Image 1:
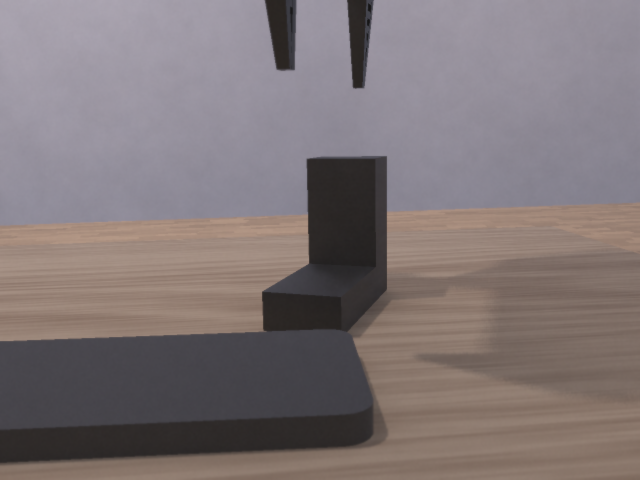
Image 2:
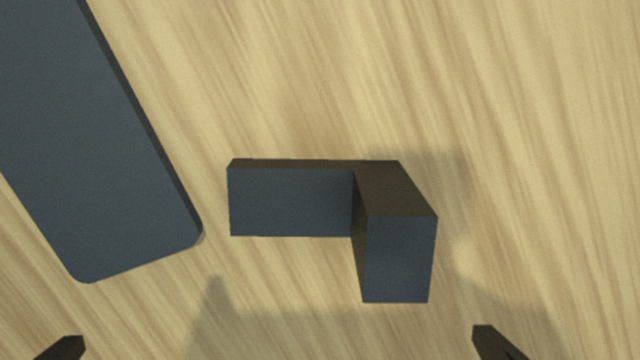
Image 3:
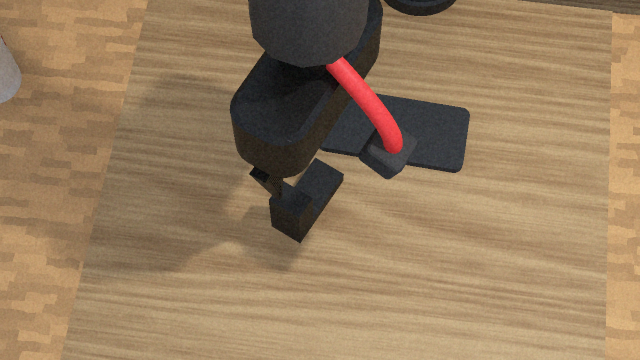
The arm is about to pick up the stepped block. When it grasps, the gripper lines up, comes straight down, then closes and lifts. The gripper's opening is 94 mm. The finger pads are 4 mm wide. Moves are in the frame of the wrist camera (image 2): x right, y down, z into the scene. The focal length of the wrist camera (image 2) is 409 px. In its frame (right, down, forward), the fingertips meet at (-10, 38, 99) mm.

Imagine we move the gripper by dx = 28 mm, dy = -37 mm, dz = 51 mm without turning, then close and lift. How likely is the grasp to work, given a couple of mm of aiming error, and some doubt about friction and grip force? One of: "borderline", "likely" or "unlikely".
borderline

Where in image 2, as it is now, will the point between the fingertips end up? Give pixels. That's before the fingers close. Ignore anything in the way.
(369, 182)

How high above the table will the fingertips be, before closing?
33 mm
